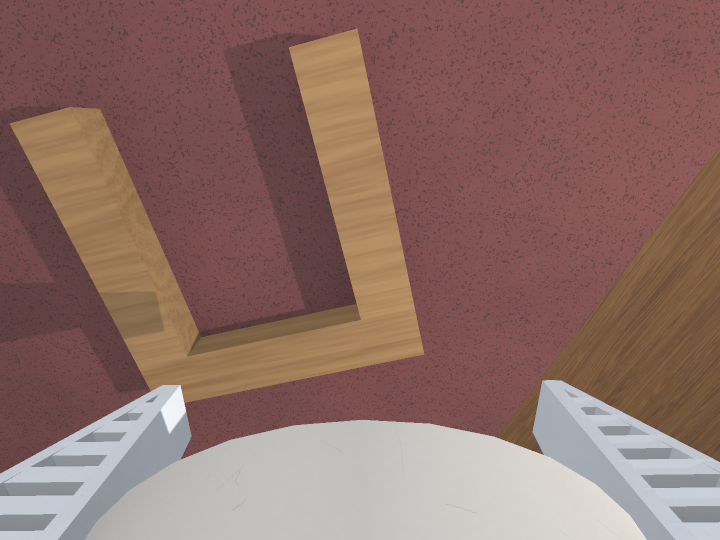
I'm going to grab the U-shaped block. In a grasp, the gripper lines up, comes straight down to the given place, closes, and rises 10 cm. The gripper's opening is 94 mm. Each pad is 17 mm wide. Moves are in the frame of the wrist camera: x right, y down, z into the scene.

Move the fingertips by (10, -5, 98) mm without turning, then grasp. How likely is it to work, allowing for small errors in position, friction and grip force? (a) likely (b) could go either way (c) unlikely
c
